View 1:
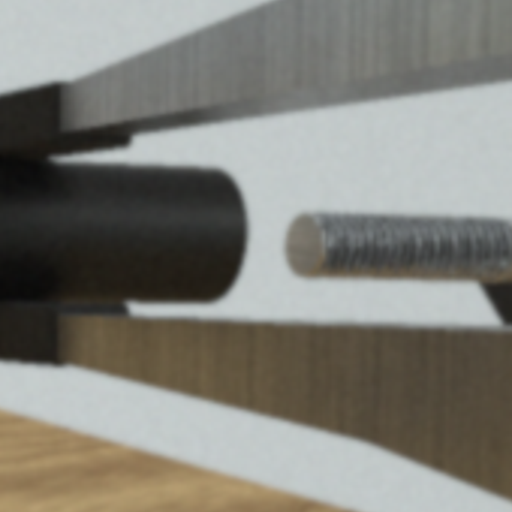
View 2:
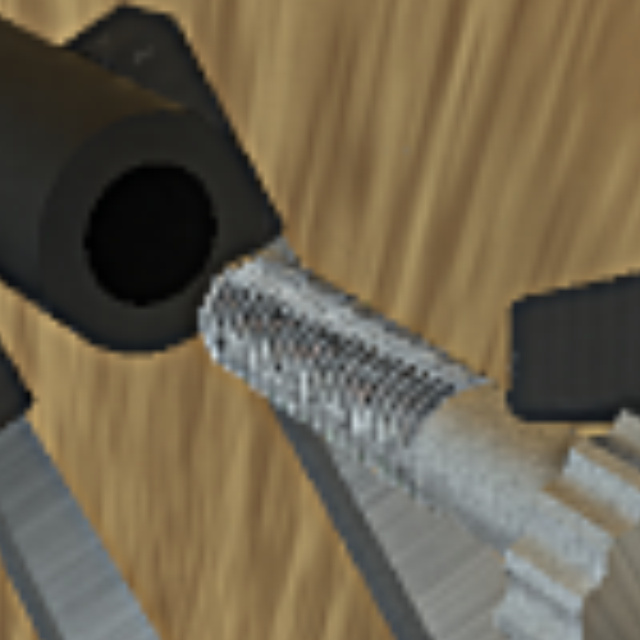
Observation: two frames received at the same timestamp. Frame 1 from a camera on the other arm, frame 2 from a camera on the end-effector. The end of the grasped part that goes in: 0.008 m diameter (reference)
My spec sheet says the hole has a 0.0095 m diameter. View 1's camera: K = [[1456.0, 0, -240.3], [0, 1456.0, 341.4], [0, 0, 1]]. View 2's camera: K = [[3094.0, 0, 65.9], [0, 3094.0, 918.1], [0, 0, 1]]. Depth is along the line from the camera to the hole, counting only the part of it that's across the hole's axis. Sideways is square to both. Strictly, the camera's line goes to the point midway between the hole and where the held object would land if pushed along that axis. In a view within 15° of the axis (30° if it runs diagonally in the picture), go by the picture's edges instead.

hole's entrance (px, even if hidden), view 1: (207, 235)
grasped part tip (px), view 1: (302, 244)
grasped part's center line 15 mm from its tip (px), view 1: (413, 247)
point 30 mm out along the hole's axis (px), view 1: (422, 241)
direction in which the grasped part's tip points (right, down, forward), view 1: [-0.97, -0.01, -0.24]
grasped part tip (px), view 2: (254, 311)
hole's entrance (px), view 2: (151, 234)
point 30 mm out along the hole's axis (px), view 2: (370, 366)
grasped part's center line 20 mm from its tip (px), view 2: (414, 413)
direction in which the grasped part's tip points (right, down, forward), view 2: [-0.41, -0.45, 0.79]
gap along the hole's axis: 10.6 mm
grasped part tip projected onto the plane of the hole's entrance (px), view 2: (183, 267)
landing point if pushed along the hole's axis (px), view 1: (223, 242)

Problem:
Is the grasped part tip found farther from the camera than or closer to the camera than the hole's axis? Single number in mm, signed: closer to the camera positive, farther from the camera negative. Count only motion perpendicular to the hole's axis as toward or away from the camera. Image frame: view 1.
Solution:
3.3

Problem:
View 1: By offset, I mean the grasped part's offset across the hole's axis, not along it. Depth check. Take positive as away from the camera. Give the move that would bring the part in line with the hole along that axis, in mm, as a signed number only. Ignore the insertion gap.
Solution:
+3.3

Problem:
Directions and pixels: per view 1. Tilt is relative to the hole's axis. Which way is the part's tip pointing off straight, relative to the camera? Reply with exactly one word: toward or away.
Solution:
away

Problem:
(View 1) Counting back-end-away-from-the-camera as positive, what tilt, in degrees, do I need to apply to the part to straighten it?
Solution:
2 degrees

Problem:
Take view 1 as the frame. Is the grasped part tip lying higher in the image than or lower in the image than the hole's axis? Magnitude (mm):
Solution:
0.8 mm lower

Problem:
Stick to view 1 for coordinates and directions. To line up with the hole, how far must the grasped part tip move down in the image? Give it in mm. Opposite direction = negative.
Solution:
-0.8

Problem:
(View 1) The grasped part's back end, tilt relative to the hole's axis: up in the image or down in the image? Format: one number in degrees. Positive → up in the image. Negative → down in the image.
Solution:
0

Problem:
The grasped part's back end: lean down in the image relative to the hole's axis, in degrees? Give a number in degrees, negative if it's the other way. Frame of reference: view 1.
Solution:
0

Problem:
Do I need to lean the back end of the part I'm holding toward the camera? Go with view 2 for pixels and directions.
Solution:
Yes.

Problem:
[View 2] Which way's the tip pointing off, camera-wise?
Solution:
Toward the camera.

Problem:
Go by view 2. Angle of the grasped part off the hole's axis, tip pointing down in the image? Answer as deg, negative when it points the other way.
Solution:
-1
